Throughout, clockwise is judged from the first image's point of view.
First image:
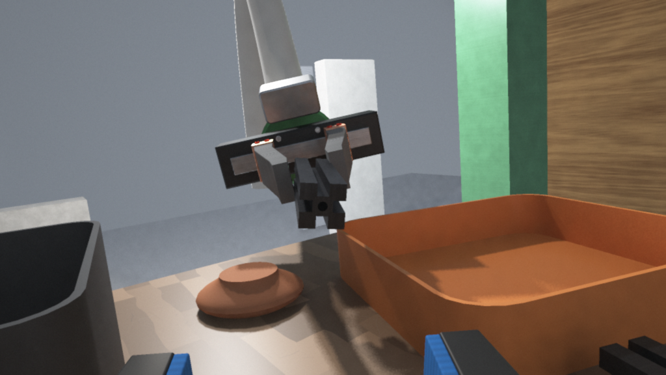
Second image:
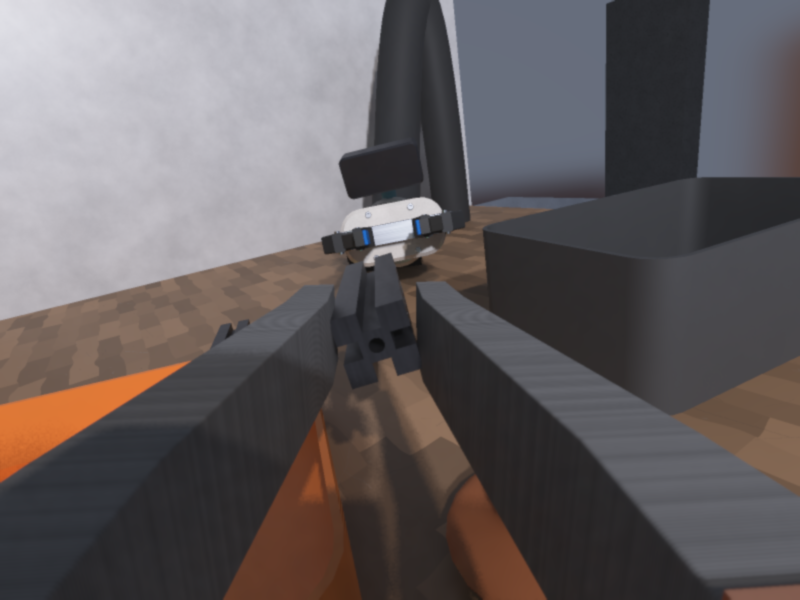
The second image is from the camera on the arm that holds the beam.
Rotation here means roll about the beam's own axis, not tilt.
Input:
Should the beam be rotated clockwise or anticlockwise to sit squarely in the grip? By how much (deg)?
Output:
anticlockwise, 15°

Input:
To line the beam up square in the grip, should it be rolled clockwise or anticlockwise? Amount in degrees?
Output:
anticlockwise, 15°

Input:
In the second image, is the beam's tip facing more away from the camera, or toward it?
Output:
away
